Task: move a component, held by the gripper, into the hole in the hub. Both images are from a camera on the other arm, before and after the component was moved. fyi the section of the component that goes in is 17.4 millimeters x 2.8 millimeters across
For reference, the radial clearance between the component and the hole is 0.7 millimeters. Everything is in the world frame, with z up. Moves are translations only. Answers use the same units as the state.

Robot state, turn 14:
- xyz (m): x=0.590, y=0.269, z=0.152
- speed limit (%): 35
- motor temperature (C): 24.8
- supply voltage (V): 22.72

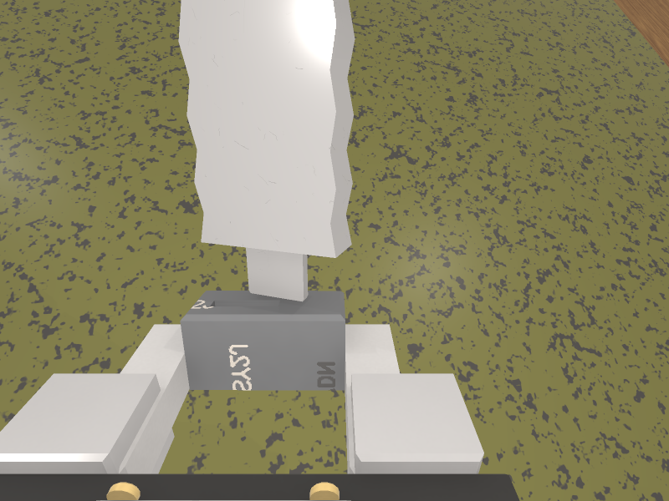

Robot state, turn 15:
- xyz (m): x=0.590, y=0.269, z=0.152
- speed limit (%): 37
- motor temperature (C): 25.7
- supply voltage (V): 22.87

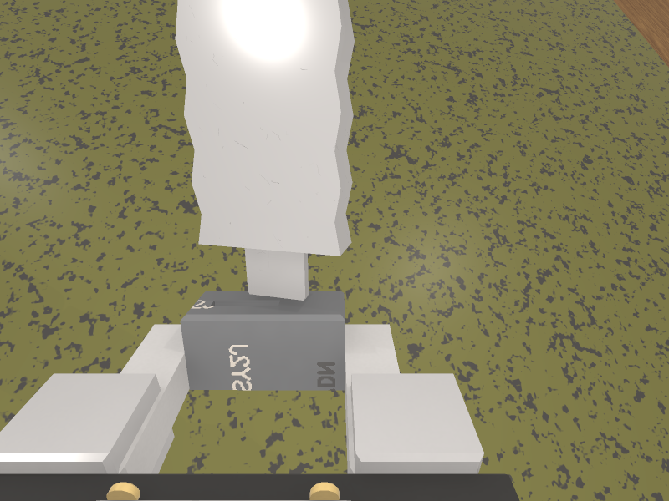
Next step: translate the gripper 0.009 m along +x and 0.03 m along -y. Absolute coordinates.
x=0.599, y=0.239, z=0.152
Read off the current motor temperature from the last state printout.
25.7 C
